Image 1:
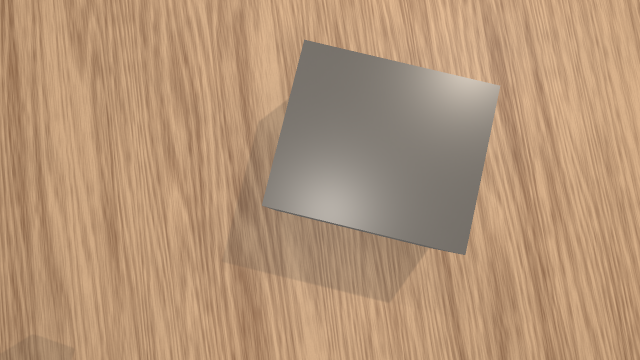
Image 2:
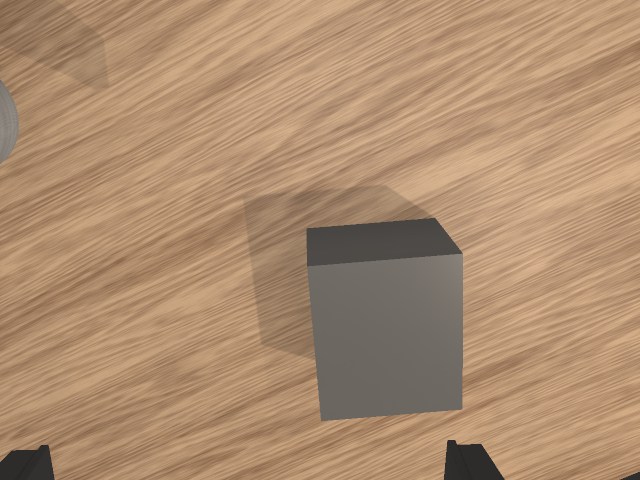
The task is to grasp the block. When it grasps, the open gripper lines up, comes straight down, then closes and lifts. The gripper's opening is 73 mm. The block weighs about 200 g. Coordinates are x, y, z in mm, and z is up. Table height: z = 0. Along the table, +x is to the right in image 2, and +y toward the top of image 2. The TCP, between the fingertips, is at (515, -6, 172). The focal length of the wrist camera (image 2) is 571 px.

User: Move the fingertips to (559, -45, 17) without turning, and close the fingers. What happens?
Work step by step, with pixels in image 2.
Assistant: Open fingertips: (299, 306) and (453, 305)
Their height above the table: 17 mm
Way in: clear.
The fingers overlap it by 34 mm from their tips.
Width at the pads: 62 mm
Once gripped, the pads press on it about 5° from head-on.
Weight: about 200 g
Center of mass: (380, 314), 1 mm horizontally from the middle of where it's gripped
The pads can hold that.
Answer: It's held firmly, and lifts cleanly.
